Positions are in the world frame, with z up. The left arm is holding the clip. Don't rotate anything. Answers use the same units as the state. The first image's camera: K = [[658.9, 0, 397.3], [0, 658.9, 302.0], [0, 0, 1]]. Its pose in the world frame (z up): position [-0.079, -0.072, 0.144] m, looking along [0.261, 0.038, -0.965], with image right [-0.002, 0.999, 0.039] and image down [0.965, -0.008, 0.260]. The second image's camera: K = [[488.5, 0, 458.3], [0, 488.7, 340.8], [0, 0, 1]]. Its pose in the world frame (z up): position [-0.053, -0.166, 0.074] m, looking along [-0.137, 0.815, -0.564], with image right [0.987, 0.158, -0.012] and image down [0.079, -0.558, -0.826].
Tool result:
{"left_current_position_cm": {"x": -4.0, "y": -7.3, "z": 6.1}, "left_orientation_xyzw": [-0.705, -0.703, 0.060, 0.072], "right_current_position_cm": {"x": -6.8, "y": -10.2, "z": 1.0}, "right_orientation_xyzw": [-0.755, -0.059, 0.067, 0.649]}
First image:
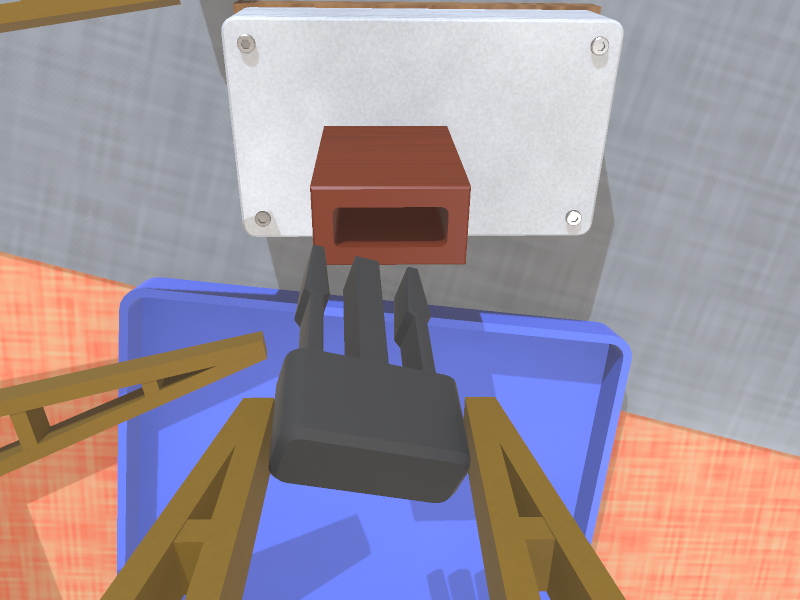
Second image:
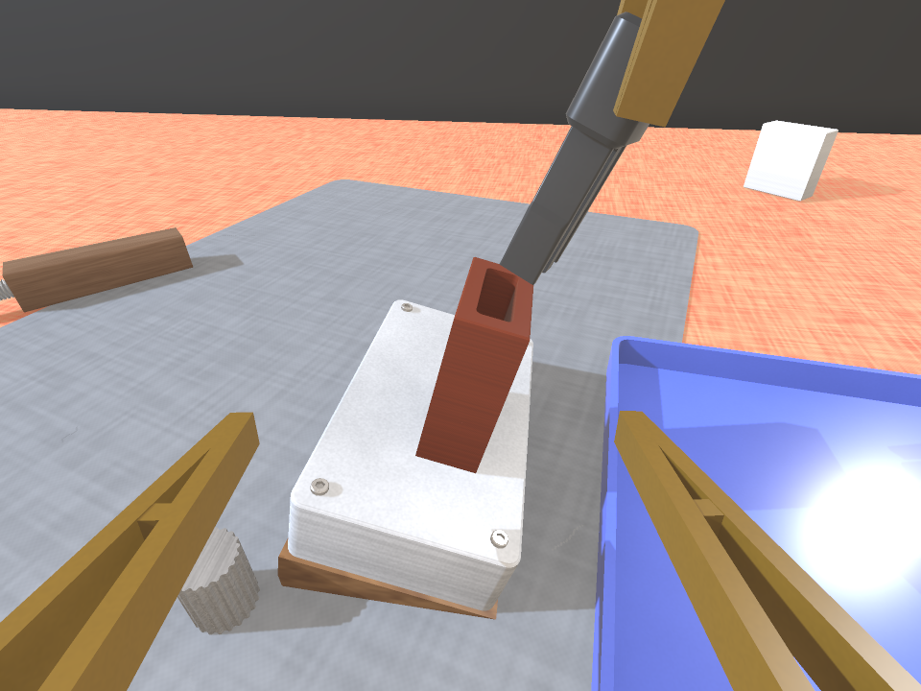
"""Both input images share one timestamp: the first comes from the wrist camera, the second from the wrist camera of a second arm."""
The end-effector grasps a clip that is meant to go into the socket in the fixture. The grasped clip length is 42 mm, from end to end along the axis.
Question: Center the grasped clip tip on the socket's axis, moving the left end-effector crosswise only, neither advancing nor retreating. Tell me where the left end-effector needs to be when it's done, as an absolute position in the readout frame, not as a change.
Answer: {"x": -4.4, "y": -6.7, "z": 6.2}
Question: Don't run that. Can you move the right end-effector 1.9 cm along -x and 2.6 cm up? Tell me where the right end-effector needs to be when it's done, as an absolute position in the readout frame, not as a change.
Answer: {"x": -8.7, "y": -10.2, "z": 3.6}
